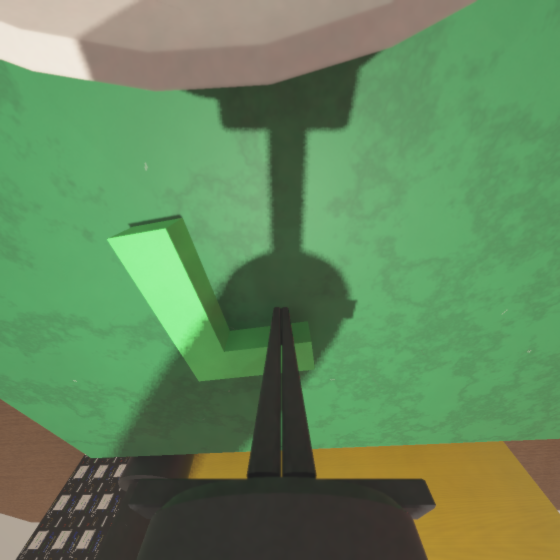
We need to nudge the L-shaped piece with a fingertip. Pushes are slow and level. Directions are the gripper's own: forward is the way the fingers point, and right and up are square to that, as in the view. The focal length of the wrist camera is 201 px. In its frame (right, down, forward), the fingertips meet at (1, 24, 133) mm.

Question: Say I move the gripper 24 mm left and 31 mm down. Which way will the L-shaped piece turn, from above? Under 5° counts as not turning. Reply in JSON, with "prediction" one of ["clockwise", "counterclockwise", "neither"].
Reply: {"prediction": "clockwise"}

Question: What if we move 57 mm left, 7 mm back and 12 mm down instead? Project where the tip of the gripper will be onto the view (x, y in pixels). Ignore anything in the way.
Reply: (195, 336)

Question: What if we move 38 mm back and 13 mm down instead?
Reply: (281, 381)
